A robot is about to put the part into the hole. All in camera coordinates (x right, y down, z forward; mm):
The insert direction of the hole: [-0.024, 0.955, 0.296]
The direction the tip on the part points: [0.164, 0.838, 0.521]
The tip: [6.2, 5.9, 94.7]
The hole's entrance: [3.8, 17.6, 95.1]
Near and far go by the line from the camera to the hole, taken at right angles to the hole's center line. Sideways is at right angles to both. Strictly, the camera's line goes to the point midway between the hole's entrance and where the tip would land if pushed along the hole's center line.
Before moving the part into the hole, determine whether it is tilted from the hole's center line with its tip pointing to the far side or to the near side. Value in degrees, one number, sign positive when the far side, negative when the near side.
15.4

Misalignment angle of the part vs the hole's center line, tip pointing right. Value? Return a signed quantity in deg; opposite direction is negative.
9.7

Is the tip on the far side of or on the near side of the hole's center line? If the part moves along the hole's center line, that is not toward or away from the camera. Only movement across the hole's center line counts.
far side

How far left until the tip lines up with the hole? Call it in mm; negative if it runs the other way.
1.9
